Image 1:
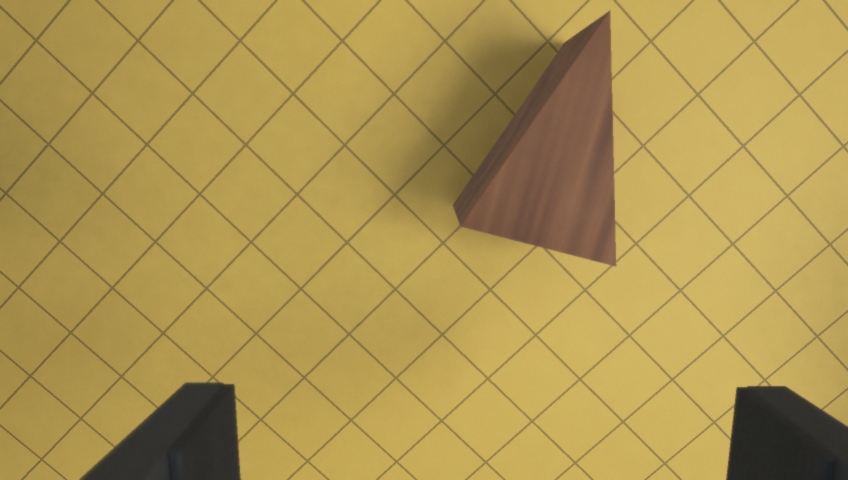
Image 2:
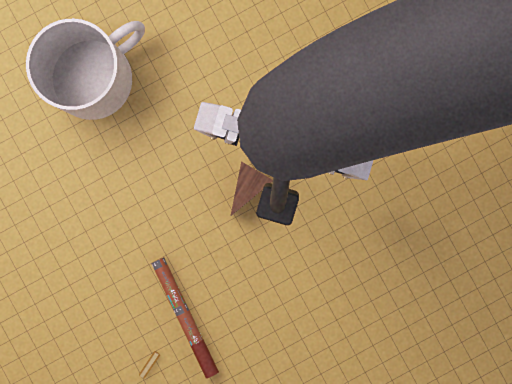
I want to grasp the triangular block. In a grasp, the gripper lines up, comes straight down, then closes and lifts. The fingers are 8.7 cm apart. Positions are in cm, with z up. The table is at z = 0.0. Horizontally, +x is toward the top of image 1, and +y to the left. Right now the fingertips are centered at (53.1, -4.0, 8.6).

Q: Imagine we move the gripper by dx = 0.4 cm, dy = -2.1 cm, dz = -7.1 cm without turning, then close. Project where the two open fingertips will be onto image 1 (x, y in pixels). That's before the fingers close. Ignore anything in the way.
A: (387, 301) and (675, 303)

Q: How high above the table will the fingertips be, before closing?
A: 1.4 cm

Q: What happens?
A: The fingers miss it, and close on air.
